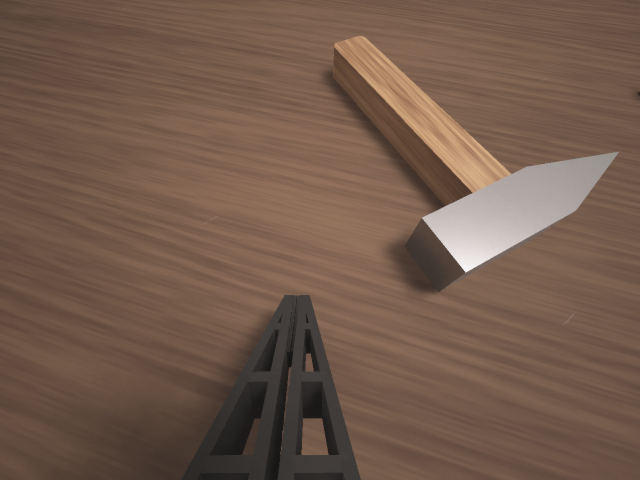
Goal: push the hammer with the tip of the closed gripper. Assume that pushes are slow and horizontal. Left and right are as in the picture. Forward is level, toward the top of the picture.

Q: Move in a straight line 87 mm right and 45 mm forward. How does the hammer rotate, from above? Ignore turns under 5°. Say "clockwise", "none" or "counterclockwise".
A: none
